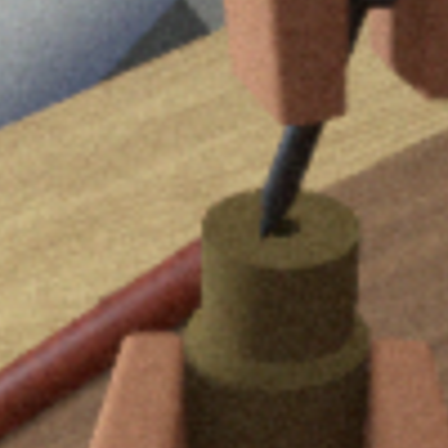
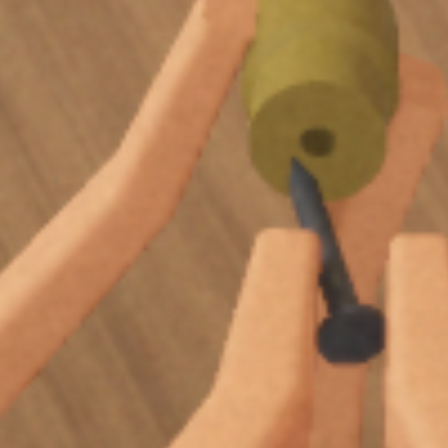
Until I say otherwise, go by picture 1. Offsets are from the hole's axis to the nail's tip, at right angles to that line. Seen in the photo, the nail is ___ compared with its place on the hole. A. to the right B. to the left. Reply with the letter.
B
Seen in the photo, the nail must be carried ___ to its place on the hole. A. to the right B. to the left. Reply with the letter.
A
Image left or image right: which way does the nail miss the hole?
Image left
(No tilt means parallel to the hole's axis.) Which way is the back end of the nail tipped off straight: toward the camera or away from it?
The back end is tipped toward the camera.
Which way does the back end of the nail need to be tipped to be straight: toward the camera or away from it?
The back end needs to be tipped away from the camera.
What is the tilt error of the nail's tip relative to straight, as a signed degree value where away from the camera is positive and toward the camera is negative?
+3.0°
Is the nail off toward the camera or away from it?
toward
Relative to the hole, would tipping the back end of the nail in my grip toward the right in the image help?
No
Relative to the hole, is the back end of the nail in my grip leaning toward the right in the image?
Yes
